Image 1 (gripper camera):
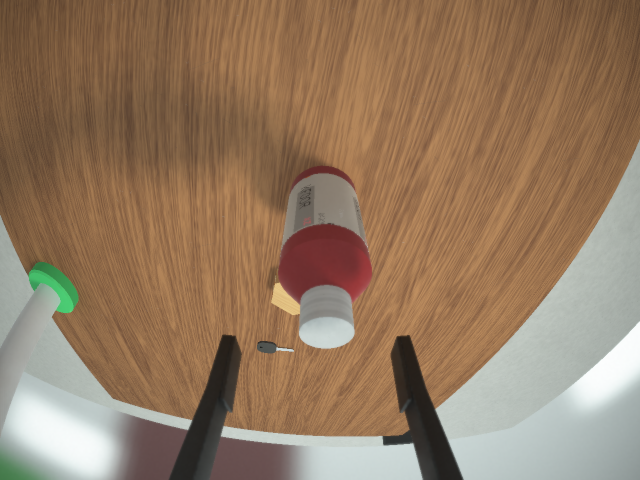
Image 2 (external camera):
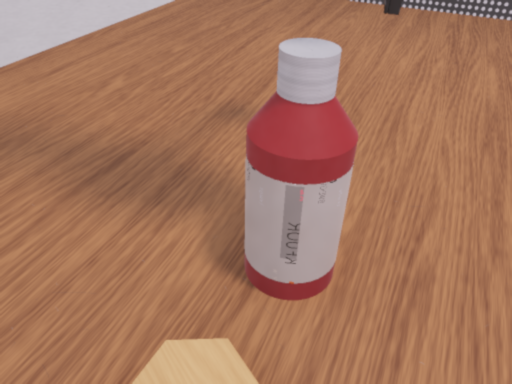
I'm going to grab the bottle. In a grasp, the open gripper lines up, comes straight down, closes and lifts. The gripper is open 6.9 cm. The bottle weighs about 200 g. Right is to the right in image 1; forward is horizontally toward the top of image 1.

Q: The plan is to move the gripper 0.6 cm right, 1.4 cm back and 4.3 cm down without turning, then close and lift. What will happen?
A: It's held firmly, and lifts cleanly.

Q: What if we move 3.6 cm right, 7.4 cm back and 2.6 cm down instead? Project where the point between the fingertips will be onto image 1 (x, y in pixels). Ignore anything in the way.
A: (370, 371)

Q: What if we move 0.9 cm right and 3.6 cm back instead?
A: (333, 382)
